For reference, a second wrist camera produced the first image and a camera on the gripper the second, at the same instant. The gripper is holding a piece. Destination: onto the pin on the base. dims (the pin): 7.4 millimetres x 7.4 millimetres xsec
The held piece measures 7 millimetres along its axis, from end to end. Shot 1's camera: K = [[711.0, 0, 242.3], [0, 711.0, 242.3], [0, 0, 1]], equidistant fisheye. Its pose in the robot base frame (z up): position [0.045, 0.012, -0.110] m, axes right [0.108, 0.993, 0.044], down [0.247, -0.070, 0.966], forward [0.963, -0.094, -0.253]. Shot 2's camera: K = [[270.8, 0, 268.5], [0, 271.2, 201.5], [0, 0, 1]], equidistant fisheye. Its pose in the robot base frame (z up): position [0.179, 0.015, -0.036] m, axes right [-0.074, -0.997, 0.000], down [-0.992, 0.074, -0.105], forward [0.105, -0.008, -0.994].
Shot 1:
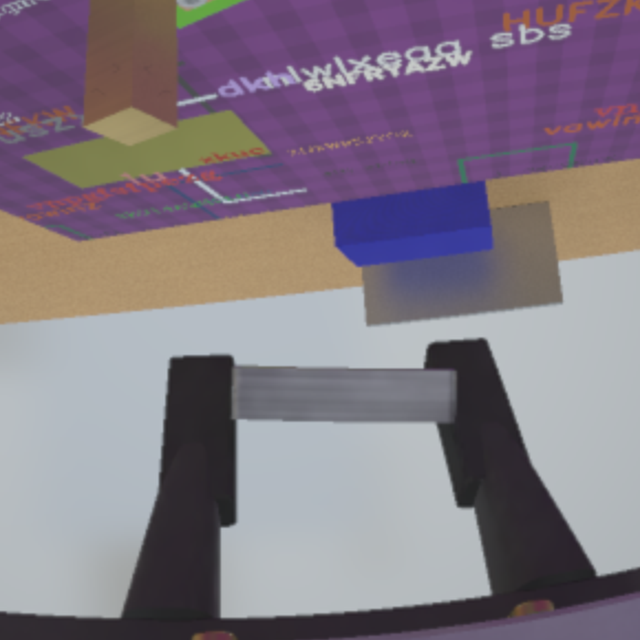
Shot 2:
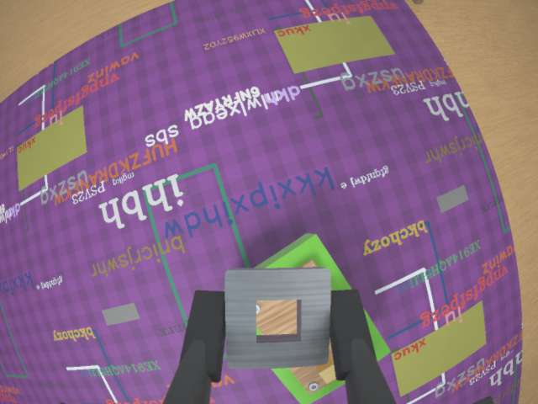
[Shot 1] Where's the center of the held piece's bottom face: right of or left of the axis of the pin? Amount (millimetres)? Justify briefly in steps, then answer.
Leading end at (336, 370), pin at (130, 127)
Gap along the axis ≈ 24.6 mm
Pushed straight on, it lands at (325, 214)
Its miss has a component of 185.4 px right
Scale that way ≈ 7.53 px/mm
Offset = 185.4 / 7.53 = 24.6 mm
Answer: right, 24.6 mm

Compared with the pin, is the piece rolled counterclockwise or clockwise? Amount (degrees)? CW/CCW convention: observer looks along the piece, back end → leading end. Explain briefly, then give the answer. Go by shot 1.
Across its leading end, its midline runs from (237, 368) to (432, 371)
Matched to the pin, that would run from (254, 369) to (429, 370)
So it's rolled about 33° clockwise
Answer: clockwise, 33°

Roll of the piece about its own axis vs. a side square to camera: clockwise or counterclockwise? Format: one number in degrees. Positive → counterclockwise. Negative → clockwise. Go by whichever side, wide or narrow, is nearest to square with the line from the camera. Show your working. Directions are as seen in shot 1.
Across its leading end, its midline runs from (237, 368) to (432, 371)
Square to the camera, that would run from (238, 368) to (434, 371)
So it's rolled about 6° clockwise
Answer: -6

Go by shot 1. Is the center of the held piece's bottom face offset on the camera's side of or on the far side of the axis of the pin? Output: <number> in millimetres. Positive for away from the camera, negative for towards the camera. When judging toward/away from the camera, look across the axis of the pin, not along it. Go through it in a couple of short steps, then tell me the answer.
Shot 1: leading end at (336, 370), pin at (130, 127)
Shot 2: leading end at (276, 315), pin at (330, 374)
Let g be the gap along the axis, d the offset away from shot 1's camera, and s the offset to the right in shot 1
s ≈ 24.6 mm
In shot 1 it looks 35.6 mm out along the axis: 0.91 g + 0.4 d - 0.07 s = 35.6
In shot 2 it looks -23.2 mm out along the axis: 0.55 g - 0.77 d - 0.33 s = -23.2
Solving: g = 24.7 mm, d = 37.2 mm
Answer: 37.2

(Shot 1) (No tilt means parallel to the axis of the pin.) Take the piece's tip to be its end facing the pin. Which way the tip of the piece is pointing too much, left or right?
It points too much to the right.

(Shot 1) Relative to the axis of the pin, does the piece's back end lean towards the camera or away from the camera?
away

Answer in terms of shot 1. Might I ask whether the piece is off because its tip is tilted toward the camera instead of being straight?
Yes

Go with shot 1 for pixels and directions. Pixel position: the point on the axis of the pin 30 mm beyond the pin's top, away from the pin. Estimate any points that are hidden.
(132, 408)

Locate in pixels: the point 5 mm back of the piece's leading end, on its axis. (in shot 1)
(335, 403)

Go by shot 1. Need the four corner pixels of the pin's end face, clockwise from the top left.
(83, 127), (131, 107), (177, 128), (129, 146)

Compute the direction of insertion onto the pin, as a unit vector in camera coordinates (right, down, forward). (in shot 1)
[-0.04, -0.97, 0.25]

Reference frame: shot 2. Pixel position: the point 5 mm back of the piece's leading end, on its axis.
(278, 319)

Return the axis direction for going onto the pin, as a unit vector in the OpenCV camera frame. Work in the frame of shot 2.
[0.00, 0.11, 0.99]

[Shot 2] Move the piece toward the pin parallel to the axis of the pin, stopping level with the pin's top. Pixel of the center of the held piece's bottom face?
(274, 296)

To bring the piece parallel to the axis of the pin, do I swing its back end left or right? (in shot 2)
left

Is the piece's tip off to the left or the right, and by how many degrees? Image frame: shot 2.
The left, 5°

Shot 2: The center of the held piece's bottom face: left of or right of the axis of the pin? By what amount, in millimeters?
left, 11.7 mm

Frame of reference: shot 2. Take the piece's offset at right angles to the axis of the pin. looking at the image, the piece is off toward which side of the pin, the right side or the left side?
the left side
